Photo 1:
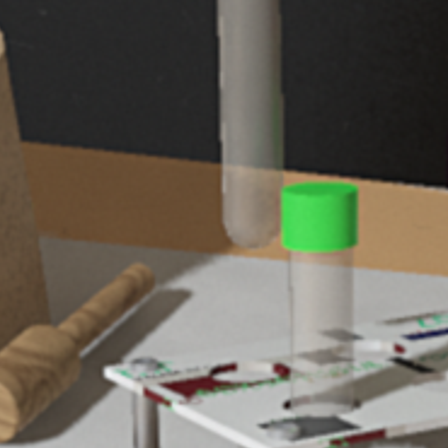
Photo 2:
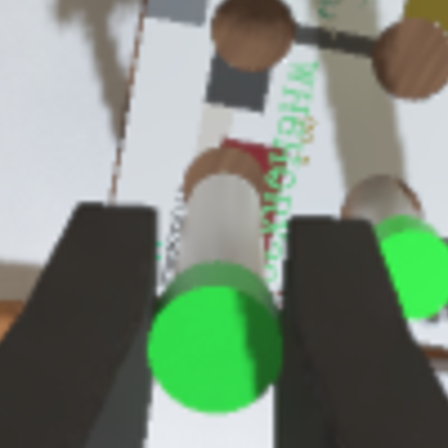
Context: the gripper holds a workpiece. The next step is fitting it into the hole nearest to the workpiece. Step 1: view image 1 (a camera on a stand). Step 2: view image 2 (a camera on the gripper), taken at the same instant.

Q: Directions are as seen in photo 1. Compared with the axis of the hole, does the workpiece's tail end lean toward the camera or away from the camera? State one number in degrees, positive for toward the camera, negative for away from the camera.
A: 0.0

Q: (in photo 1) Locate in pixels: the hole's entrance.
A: (246, 371)

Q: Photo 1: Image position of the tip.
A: (254, 247)

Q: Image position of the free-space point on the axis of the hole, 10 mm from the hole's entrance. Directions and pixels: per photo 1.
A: (245, 318)

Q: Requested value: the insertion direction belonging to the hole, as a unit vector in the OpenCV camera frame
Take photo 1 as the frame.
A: [0.05, 0.95, 0.30]

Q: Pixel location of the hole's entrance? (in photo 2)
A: (224, 187)

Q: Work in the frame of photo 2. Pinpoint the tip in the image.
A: (224, 202)

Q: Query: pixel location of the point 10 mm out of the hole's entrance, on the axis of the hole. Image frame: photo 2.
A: (223, 199)

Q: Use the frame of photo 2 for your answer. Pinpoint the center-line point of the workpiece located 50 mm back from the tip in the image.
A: (218, 297)

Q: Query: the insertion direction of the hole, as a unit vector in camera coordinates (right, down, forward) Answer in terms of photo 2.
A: [0.01, -0.29, 0.96]

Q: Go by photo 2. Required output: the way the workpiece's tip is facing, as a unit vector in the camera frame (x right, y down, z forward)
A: [0.01, -0.29, 0.96]

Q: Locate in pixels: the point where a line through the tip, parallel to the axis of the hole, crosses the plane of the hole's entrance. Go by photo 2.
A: (225, 174)

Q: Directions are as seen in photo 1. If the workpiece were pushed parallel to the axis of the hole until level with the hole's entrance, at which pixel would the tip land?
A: (256, 369)
